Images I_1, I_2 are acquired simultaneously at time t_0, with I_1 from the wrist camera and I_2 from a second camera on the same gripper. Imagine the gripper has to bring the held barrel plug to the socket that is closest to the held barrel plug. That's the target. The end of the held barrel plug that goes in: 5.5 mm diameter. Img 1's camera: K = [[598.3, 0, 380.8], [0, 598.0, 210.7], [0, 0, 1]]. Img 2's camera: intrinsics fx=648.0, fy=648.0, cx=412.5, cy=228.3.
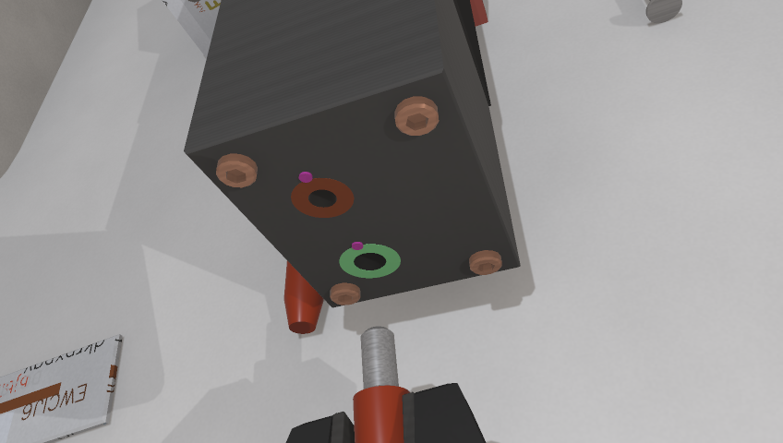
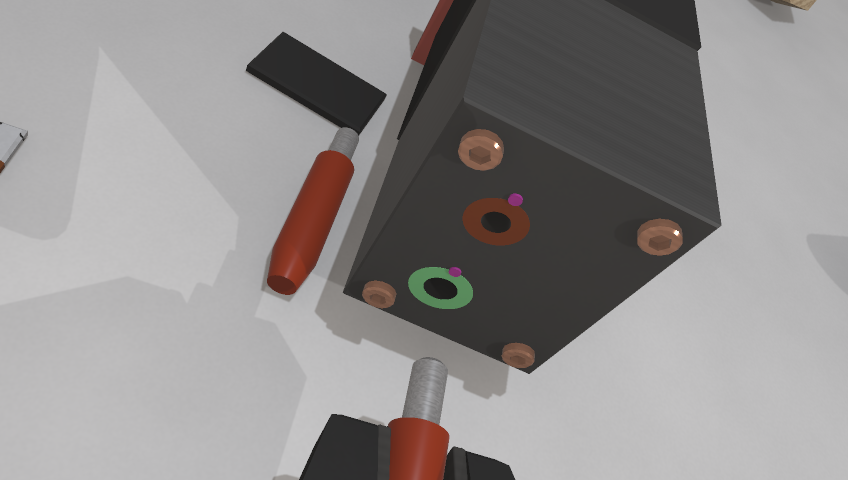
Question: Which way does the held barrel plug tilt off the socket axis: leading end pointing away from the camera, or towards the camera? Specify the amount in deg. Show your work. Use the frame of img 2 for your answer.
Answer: If it were straight, the held barrel plug would be seen about 59° from end-on
It's seen about 61° from end-on
Its back end leans 61 - 59 = 2° away from the camera, so its leading end points towards the camera
So: 2° towards

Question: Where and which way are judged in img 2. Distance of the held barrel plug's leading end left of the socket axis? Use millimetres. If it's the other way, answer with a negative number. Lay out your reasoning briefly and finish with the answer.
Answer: Leading end at x=431, y=363, socket at x=440, y=288
Gap along the axis ≈ 14.4 mm
Pushed straight in, it lands at x=448, y=290
Its miss has a component of 8.0 px right
Scale that way ≈ 5.98 px/mm
Offset = 8.0 / 5.98 = 1.3 mm
So: -1.3
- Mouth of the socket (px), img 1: x=370, y=261
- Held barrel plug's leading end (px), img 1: x=377, y=331
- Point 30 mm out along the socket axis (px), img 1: x=372, y=429
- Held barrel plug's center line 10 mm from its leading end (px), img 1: x=381, y=390
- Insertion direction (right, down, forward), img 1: [-0.02, -0.79, 0.62]
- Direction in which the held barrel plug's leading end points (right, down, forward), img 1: [-0.07, -0.78, 0.62]
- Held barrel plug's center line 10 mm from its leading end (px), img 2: x=419, y=425
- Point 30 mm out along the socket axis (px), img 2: x=399, y=459
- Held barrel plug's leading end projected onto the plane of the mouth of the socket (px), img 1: x=375, y=258

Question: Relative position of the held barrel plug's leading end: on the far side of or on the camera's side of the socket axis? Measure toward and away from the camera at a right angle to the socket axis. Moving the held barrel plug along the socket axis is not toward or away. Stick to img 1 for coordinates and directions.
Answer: Camera's side
